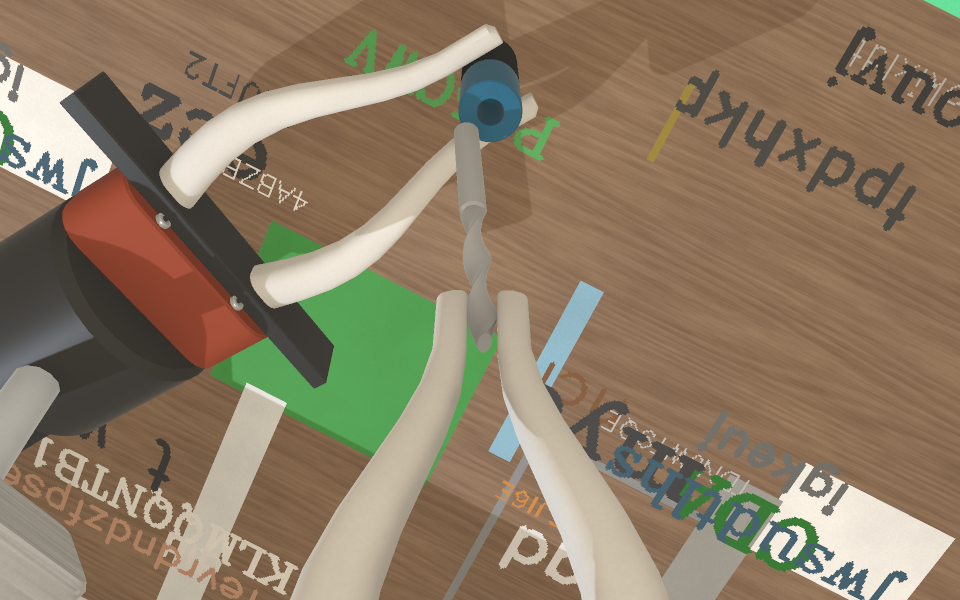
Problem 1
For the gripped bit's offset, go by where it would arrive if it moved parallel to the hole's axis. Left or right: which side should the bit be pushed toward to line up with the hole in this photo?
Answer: right
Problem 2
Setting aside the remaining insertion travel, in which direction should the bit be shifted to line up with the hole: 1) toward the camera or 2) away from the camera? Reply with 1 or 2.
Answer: 1
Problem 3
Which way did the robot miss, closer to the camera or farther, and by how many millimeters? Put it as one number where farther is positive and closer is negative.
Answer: +5.1 mm
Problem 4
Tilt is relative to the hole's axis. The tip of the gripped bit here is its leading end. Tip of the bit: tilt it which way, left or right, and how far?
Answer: 4.4° to the right
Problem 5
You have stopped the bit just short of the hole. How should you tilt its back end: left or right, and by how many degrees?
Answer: Left, 4.4°
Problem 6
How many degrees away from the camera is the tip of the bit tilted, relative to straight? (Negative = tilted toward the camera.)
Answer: -15.6°
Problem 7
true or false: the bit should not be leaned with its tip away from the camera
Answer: false
